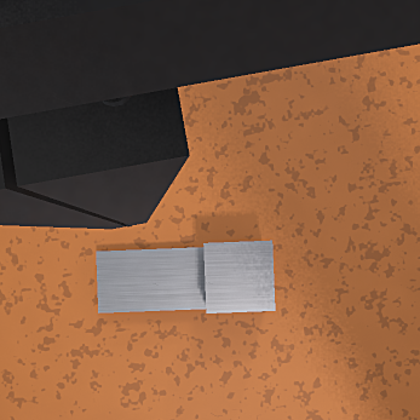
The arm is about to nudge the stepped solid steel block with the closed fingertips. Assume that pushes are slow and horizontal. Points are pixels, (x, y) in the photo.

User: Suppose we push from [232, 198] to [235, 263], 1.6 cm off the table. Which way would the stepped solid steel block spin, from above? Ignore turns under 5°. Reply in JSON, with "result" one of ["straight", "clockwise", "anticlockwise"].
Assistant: {"result": "clockwise"}
